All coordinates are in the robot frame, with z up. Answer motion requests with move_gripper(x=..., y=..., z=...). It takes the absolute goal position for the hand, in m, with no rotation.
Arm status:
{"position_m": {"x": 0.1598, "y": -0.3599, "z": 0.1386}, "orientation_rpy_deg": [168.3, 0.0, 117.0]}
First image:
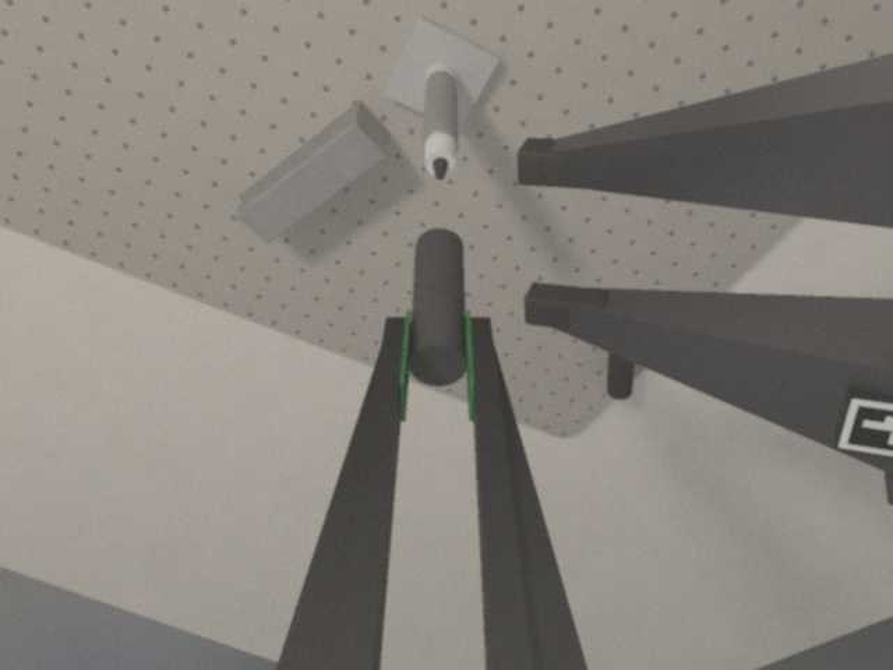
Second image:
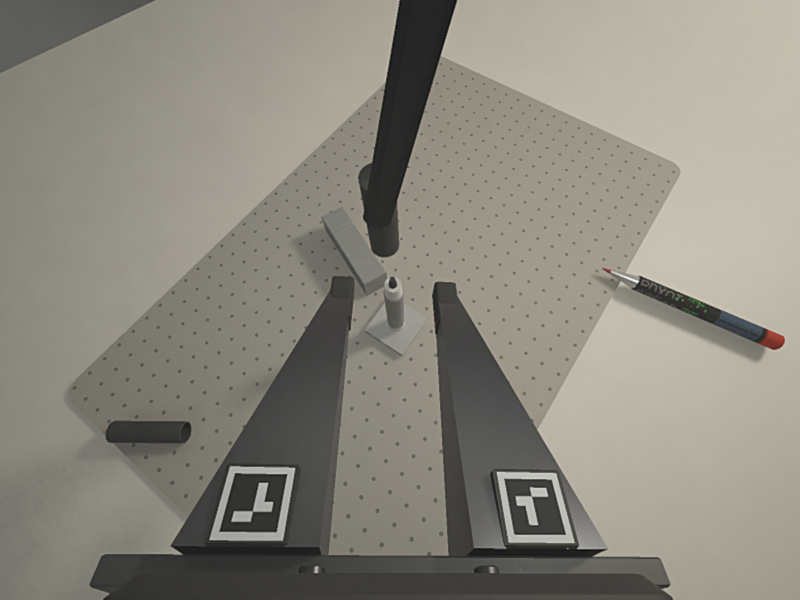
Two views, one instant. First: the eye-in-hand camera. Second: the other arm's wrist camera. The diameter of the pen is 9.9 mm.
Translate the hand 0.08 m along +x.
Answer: move_gripper(x=0.2398, y=-0.3599, z=0.1386)
